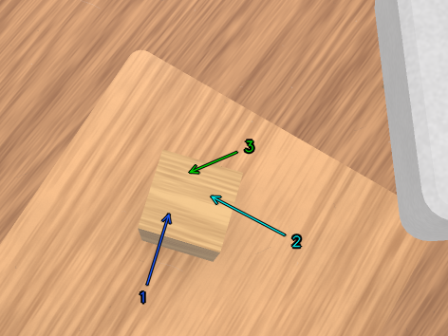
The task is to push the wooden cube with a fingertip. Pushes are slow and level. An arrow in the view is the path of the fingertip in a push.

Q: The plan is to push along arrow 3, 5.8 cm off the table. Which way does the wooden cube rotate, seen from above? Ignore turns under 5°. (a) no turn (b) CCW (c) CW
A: b
